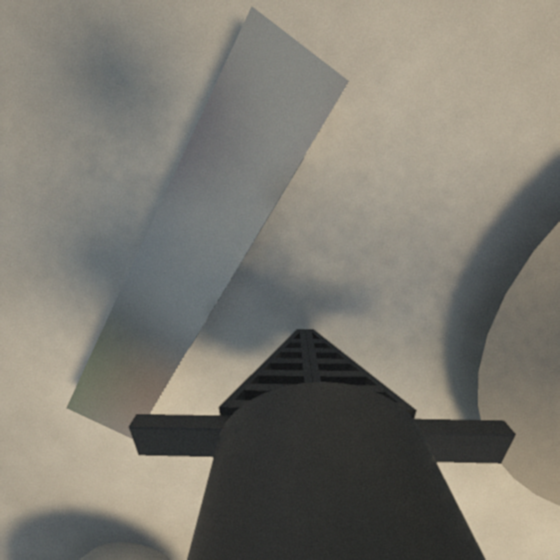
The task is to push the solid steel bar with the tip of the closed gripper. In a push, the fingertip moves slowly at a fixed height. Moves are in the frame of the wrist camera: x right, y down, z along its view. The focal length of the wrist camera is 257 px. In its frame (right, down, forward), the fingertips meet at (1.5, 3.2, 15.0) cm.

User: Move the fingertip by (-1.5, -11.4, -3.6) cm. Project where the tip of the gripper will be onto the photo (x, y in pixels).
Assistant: (279, 93)

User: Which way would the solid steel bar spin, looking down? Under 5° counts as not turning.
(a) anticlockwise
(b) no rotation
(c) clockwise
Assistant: a

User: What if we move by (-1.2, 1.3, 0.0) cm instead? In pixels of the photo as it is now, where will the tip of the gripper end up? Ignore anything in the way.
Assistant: (285, 357)
